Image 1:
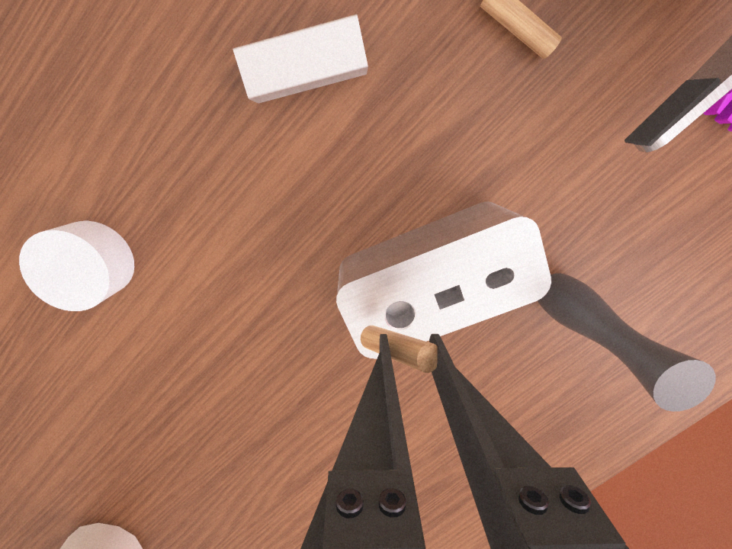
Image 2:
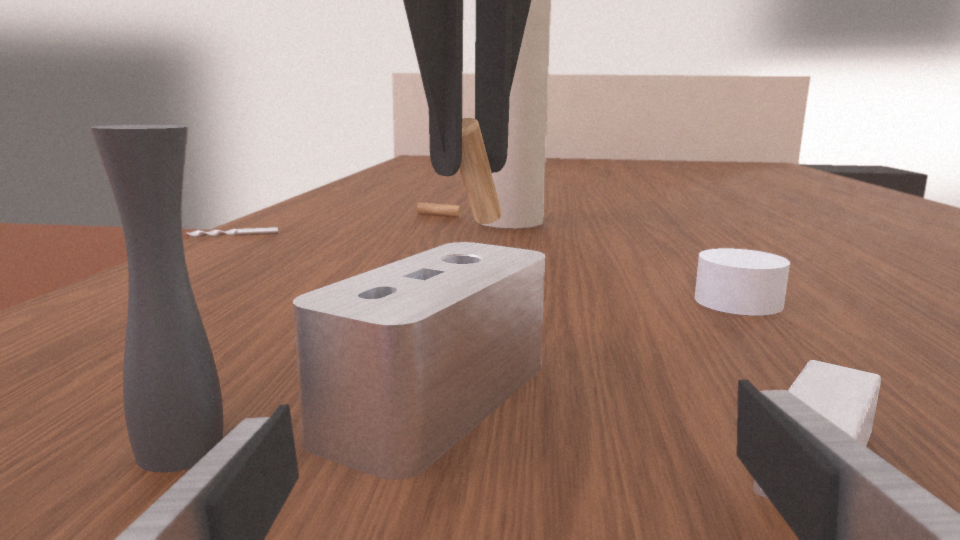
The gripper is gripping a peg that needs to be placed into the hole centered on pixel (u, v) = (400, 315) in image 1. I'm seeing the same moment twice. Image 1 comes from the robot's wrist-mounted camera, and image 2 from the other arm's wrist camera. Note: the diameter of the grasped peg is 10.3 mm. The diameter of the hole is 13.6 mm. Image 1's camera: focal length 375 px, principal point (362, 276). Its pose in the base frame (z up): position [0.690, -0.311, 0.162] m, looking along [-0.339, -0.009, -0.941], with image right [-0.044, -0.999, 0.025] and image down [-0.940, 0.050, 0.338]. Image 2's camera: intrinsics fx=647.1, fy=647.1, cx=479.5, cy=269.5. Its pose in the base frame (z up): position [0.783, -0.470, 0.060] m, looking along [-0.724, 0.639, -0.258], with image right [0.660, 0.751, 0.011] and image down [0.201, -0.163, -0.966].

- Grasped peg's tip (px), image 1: (370, 337)
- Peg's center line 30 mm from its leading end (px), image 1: (414, 352)
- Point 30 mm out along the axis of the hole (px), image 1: (409, 349)
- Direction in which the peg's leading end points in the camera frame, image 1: [-0.51, -0.05, 0.86]
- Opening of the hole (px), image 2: (461, 258)
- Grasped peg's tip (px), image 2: (488, 214)
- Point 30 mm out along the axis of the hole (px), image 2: (462, 172)
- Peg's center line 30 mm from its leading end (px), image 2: (468, 147)
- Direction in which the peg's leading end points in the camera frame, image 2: [0.22, 0.68, 0.69]
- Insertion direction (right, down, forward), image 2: [-0.01, 0.97, 0.26]
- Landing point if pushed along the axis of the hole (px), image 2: (487, 251)
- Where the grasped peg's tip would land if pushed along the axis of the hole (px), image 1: (369, 322)

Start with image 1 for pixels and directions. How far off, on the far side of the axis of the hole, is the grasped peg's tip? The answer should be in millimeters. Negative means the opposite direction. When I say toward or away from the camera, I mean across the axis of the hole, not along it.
0.7

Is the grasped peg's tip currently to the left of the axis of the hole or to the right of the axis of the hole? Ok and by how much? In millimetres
Left, 14.7 mm

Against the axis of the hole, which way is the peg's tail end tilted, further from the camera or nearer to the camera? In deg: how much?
Nearer, 10.2°

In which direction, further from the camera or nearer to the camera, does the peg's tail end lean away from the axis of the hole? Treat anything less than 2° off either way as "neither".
Nearer

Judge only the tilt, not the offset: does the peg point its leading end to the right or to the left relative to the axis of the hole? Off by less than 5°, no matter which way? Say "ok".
Left

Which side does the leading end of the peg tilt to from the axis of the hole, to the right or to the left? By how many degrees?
Left, 31.6°

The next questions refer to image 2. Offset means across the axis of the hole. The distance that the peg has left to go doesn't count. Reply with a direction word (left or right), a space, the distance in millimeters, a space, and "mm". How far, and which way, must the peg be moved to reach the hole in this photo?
left 9.2 mm

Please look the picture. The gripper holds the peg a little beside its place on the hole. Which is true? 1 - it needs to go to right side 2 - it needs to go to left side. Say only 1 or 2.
2

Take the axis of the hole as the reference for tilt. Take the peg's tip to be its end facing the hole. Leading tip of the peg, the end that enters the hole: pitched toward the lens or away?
Away

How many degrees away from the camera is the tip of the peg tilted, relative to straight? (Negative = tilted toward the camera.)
30.5°
